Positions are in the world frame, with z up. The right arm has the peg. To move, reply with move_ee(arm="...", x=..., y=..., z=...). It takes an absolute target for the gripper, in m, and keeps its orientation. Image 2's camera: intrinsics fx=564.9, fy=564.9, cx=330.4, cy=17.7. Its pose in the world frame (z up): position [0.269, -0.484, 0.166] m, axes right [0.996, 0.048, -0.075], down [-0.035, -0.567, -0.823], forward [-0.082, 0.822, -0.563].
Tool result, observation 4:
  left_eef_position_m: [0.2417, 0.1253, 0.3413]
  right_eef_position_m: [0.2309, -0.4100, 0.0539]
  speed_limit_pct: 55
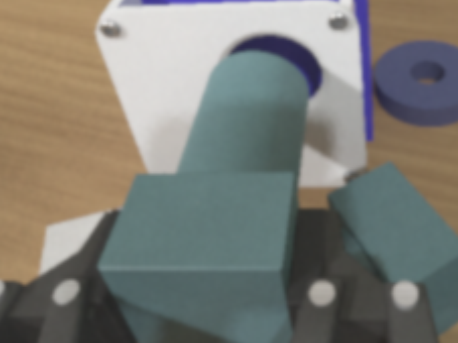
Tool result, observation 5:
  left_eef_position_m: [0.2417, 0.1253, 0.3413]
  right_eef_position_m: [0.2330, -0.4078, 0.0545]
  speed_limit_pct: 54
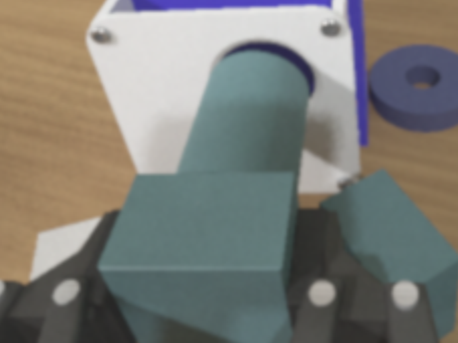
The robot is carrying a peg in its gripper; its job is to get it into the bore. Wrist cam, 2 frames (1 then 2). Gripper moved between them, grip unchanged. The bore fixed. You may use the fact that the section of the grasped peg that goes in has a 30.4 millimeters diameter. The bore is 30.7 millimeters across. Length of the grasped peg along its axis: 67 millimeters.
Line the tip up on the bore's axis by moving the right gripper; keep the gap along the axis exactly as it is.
move_ee(arm="right", x=0.2344, y=-0.4078, z=0.0535)

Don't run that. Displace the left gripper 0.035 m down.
move_ee(arm="left", x=0.2417, y=0.1253, z=0.3063)
